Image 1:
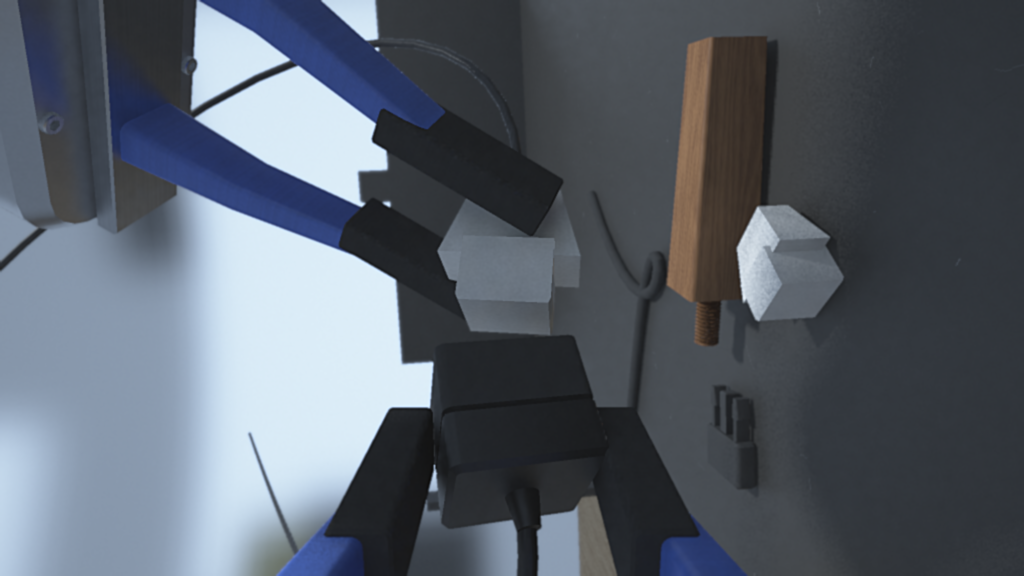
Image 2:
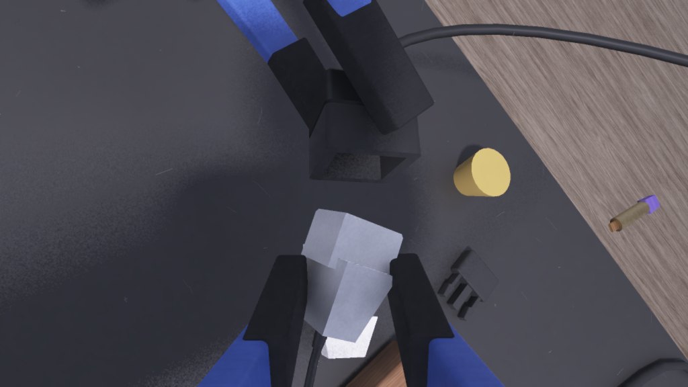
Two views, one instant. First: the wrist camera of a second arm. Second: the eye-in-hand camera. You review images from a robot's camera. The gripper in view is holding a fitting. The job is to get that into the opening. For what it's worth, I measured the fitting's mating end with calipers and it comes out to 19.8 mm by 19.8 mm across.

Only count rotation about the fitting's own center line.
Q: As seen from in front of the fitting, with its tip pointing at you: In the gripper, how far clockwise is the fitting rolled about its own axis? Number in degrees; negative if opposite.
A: -29
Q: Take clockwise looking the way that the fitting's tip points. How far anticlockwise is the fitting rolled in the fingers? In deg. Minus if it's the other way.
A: -29
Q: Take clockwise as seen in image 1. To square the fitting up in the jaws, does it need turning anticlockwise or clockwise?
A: clockwise
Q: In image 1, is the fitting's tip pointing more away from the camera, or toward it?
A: toward
